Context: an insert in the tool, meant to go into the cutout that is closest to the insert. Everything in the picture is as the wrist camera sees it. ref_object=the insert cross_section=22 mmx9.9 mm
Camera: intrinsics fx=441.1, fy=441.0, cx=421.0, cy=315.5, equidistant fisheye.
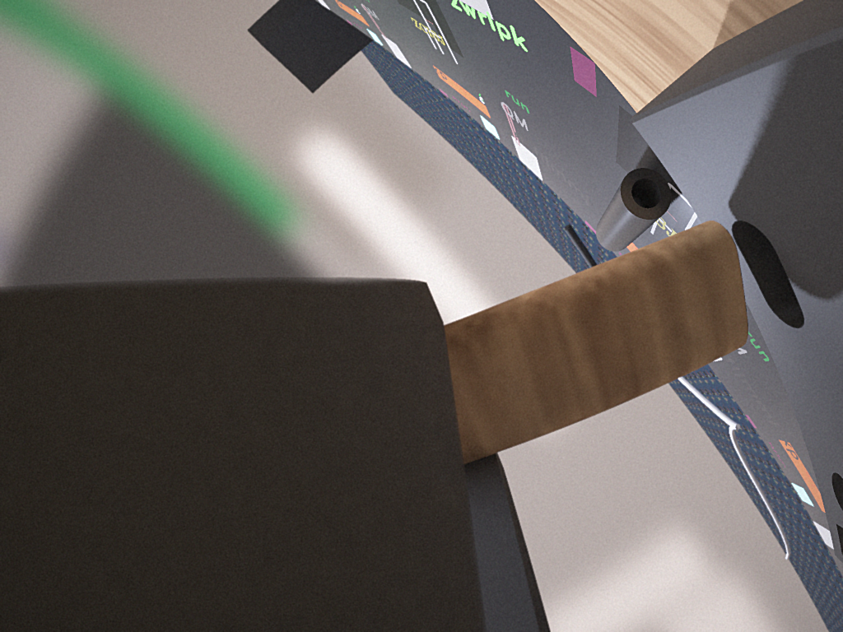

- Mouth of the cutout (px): (769, 276)
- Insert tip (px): (728, 284)
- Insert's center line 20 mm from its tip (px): (626, 330)
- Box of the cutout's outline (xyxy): [732, 221, 804, 328]
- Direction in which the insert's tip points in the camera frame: [0.92, -0.36, -0.13]
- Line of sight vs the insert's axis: 59.1 deg
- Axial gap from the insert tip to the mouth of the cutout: 0.006 m
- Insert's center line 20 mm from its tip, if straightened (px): (642, 366)
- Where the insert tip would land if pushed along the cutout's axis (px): (751, 260)

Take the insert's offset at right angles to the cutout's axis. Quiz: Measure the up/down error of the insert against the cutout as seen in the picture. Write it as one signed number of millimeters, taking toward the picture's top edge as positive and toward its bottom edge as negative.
+4 mm

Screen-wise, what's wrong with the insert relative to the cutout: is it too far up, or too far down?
It's too far up on the screen.

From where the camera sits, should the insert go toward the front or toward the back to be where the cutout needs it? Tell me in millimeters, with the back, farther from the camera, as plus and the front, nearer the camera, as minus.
-1 mm

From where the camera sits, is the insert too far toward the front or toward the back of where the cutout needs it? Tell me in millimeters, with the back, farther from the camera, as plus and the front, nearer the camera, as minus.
+1 mm

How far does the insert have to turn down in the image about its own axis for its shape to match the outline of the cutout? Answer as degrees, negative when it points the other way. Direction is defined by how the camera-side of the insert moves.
-4.0

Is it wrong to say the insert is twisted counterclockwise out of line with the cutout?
Yes

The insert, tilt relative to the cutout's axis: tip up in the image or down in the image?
Down

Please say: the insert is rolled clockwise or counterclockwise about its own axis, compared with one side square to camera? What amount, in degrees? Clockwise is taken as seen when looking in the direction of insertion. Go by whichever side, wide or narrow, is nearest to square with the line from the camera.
26.6 deg clockwise

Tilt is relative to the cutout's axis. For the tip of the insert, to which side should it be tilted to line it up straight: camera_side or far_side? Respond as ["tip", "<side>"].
["tip", "camera_side"]

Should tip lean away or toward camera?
toward
